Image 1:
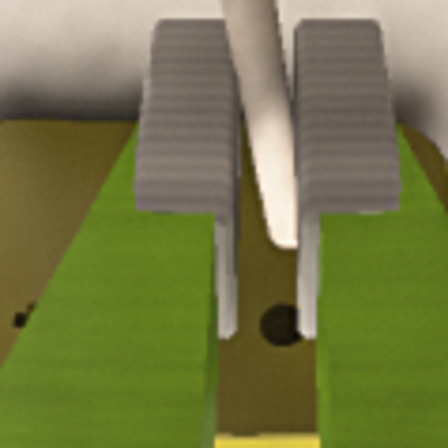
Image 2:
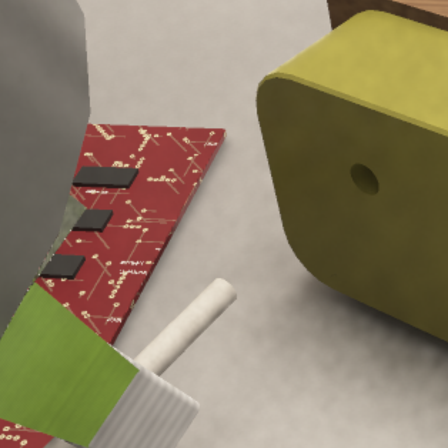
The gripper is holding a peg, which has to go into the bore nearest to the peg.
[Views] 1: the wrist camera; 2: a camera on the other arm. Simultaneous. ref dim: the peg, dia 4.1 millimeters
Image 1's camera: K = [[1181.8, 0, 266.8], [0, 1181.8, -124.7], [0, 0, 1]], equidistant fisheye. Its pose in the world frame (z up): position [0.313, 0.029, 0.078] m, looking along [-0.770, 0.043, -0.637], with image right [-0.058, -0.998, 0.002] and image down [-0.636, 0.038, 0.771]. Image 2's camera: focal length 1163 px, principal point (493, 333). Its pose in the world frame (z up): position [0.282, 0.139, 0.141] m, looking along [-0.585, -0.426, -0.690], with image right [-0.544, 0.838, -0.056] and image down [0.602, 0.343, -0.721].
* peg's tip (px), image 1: (289, 229)
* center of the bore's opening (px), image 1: (283, 325)
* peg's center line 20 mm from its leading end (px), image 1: (271, 130)
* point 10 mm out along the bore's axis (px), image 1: (282, 299)
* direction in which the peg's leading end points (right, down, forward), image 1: [0.09, 0.68, 0.73]
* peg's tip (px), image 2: (225, 289)
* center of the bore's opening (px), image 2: (364, 179)
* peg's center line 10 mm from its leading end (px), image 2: (180, 334)
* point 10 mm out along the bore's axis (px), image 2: (323, 213)
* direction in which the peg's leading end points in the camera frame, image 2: [0.51, -0.66, 0.56]
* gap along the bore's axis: 30.4 mm
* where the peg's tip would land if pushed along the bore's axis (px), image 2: (360, 180)
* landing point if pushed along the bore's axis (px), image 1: (290, 320)
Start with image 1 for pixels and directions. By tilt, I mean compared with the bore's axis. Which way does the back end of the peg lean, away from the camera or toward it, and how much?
Away from the camera, 3 degrees.
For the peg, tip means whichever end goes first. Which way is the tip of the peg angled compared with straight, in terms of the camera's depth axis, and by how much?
Toward the camera, 3°
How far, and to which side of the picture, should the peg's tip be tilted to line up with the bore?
4° to the left
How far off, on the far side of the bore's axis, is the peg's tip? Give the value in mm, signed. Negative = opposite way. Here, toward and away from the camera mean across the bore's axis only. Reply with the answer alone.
0.5
